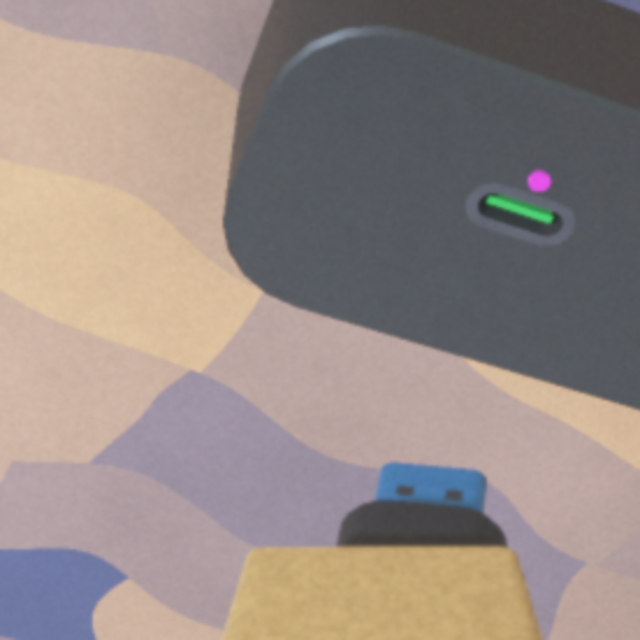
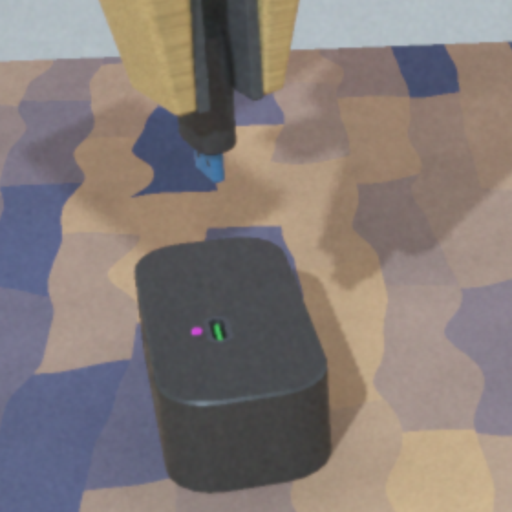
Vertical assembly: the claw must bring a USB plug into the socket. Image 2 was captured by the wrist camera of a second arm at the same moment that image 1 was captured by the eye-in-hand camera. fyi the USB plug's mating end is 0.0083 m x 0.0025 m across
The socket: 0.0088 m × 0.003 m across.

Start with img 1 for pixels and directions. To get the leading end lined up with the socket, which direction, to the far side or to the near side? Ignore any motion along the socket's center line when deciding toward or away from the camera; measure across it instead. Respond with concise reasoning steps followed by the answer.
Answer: Img 1: leading end at [433, 475], socket at [520, 214]
Img 2: leading end at [210, 172], socket at [218, 329]
Let g be the gap along the axis, d the offset away from img 1's camera, and s the offset to the right in img 1
s ≈ -9.0 mm
In img 1 it looks 18.8 mm out along the axis: 0.58 g + 0.81 d + 0.04 s = 18.8
In img 2 it looks 28.7 mm out along the axis: 0.87 g + 0.26 d + 0.42 s = 28.7
Solving: g = 38.5 mm, d = -3.9 mm
Final answer: Far side
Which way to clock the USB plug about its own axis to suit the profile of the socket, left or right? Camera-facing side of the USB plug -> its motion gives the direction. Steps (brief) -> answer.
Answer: Across its leading end, its midline runs from [380, 470] to [487, 480]
Matched to the socket, that would run from [384, 456] to [482, 494]
So it's rolled about 21° left
Final answer: Right
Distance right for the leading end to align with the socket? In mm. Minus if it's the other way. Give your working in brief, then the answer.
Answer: Leading end at [433, 475], socket at [520, 214]
Gap along the axis ≈ 38.8 mm
Pushed straight in, it lands at [423, 185]
Its miss has a component of 94.4 px left
Scale that way ≈ 10.5 px/mm
Offset = 94.4 / 10.5 = 9.0 mm
Final answer: +9.0
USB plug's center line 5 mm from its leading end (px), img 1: [426, 520]
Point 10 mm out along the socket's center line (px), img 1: [527, 278]
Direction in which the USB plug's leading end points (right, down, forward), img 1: [0.13, -0.63, 0.77]
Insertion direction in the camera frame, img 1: [0.00, -0.67, 0.74]
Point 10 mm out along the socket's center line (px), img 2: [214, 285]
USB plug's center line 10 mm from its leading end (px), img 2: [206, 124]
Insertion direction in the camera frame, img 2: [0.00, 0.87, 0.49]
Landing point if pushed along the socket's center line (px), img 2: [226, 353]
